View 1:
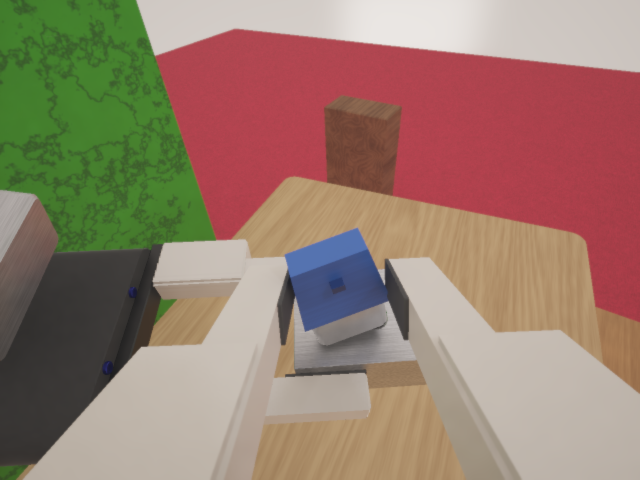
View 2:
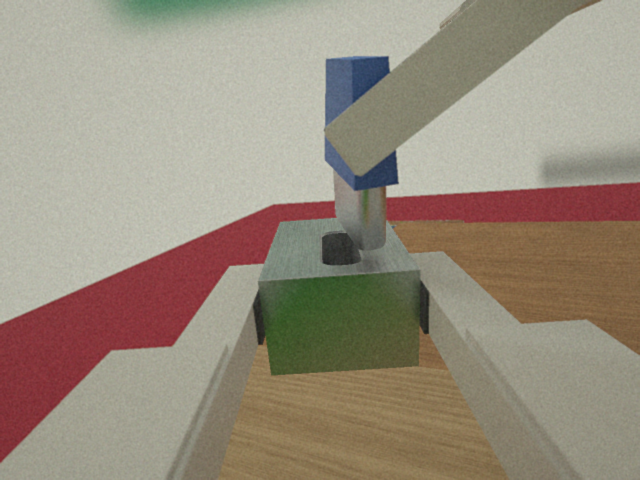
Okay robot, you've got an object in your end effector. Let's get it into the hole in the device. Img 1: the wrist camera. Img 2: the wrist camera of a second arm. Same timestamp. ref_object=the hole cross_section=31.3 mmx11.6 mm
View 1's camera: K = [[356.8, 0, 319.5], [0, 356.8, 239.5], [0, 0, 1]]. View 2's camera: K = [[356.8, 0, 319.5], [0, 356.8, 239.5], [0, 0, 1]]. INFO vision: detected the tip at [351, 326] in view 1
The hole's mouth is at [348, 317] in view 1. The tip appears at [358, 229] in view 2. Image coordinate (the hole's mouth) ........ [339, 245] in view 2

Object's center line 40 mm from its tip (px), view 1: [331, 269]
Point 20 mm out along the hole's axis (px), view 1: [348, 291]
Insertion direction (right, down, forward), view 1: [0.05, 0.64, 0.77]
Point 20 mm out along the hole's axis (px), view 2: [335, 184]
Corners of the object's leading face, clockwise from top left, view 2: [334, 215], [357, 211], [387, 247], [360, 252]
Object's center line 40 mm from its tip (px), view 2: [355, 97]
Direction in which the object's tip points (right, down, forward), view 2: [0.08, 0.88, 0.47]
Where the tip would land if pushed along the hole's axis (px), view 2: [359, 243]
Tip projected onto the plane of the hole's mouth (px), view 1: [351, 331]
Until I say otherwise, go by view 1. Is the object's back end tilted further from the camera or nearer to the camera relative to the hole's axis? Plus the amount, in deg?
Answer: Nearer, 1°
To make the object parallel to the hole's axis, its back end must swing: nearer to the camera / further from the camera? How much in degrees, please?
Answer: Further, 1°
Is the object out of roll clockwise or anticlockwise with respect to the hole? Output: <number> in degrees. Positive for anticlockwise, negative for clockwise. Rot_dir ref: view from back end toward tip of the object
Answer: +13
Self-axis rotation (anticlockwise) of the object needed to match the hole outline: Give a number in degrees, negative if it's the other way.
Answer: -13
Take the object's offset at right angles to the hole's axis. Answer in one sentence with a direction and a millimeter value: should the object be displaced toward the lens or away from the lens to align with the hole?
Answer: It should be displaced 6.3 mm away from the lens.
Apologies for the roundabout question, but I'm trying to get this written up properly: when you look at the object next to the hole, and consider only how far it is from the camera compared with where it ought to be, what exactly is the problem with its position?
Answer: It's too close to the camera
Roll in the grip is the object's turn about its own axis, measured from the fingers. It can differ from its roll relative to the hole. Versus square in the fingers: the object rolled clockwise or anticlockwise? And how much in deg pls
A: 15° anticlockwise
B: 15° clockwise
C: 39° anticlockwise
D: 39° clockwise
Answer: A
